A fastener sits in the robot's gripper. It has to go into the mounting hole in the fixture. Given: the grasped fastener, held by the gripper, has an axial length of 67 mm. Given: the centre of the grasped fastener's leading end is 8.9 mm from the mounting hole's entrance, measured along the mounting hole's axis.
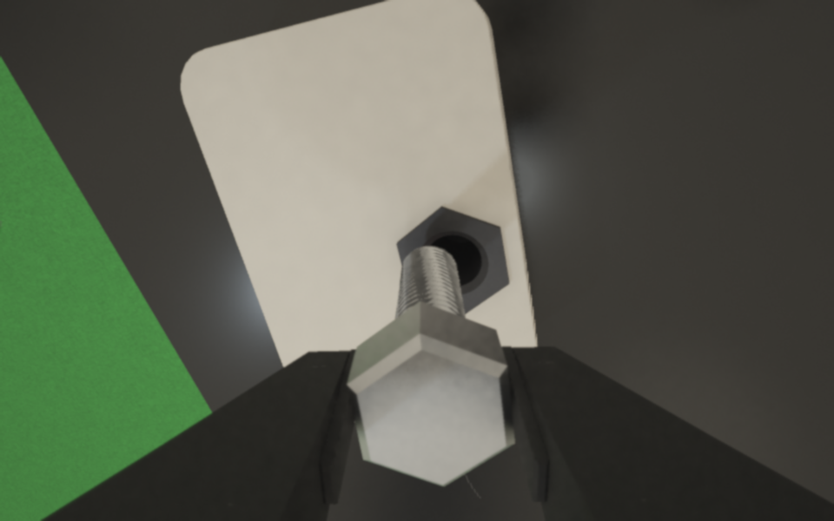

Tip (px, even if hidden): (428, 271)
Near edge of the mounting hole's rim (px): (459, 238)
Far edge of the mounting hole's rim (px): (446, 288)
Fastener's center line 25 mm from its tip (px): (429, 308)
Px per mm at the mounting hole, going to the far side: 3.1
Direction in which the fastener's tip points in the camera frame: [0.02, -0.32, 0.95]
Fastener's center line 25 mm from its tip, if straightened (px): (415, 317)
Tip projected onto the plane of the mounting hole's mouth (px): (432, 258)

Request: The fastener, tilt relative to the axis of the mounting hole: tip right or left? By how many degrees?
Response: 6.3° left

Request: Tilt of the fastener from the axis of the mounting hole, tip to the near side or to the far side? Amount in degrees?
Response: 7.0° to the far side
